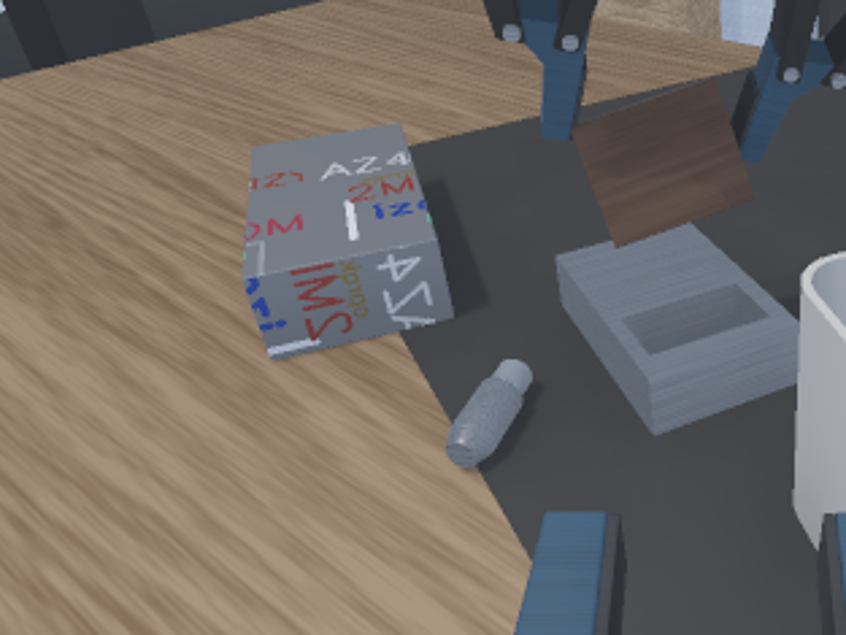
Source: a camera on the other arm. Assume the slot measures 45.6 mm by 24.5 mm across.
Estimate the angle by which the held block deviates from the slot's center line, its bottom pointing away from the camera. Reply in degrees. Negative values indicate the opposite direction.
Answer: -17
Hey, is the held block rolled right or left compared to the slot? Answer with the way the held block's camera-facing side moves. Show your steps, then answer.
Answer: Across its bottom, its midline runs from (615, 242) to (748, 194)
Matched to the slot, that would run from (618, 245) to (742, 192)
So it's rolled about 17° left
So: left
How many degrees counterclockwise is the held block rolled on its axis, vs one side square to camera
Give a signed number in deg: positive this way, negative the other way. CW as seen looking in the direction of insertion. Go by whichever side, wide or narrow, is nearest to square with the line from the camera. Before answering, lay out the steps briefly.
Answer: Across its bottom, its midline runs from (615, 242) to (748, 194)
Square to the camera, that would run from (615, 241) to (749, 194)
So it's rolled about 2° counterclockwise
So: 2
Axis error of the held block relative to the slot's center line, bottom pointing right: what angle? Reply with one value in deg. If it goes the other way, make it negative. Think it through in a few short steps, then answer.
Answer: Bottom at (682, 218)
30 mm back along its center line: (649, 127)
If it were straight, that would be at (677, 128)
The difference has a component of 28.6 px left
At about 3.32 px/mm, that's 28.6 / 3.32 = 8.6 mm
Its top leans asin(8.6 / 30) = 17° that way, so its bottom points right
So: 17
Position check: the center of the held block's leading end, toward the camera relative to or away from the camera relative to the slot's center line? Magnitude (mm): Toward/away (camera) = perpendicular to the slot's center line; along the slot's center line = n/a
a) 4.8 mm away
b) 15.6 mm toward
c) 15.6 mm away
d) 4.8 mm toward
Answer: d
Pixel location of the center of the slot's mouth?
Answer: (695, 317)
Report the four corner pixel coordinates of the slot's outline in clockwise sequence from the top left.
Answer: (620, 318), (735, 283), (770, 316), (649, 355)
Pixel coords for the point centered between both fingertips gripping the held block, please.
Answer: (653, 137)
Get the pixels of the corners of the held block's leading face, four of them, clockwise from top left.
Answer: (614, 235), (742, 189), (755, 198), (615, 249)
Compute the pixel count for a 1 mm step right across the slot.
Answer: 2.9
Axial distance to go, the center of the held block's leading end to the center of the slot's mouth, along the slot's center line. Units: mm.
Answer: 41.5 mm
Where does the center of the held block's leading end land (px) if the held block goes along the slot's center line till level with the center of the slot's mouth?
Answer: (687, 325)
